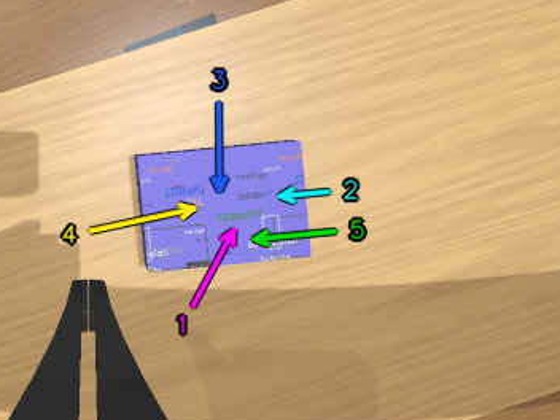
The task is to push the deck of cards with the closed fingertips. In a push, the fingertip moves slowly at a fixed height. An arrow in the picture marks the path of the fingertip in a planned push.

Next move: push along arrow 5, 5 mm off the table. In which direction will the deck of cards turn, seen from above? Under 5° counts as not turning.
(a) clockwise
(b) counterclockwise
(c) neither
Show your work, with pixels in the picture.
The push goes from (335, 231) to (254, 239).
In the picture, it goes mostly left.
The center of mass is at (220, 204).
The push's line passes below the center of mass.
Pushing left, below the center of mass, turns it clockwise.
Answer: a
